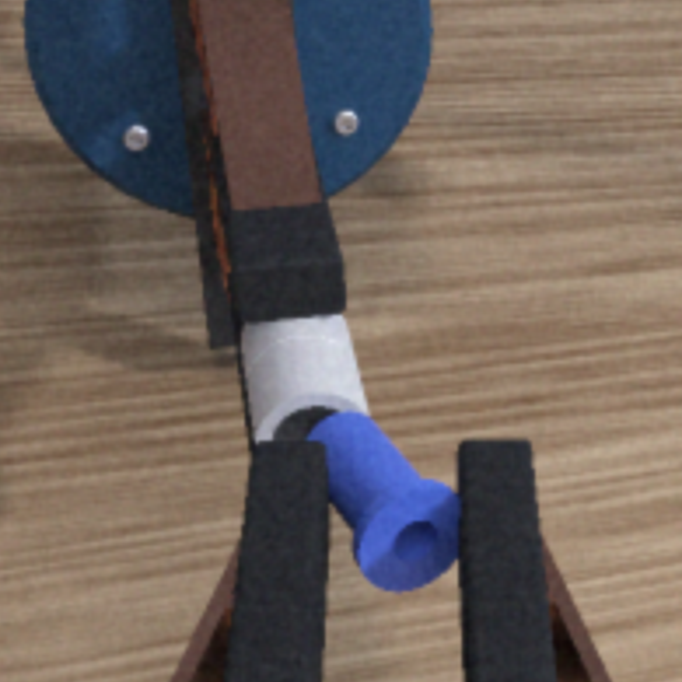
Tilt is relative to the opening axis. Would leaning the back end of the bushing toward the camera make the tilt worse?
Yes
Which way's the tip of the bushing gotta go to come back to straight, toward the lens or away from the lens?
Toward
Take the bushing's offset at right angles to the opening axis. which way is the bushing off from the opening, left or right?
right
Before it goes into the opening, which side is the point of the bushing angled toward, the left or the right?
It's angled toward the left.
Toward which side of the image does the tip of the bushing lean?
Left
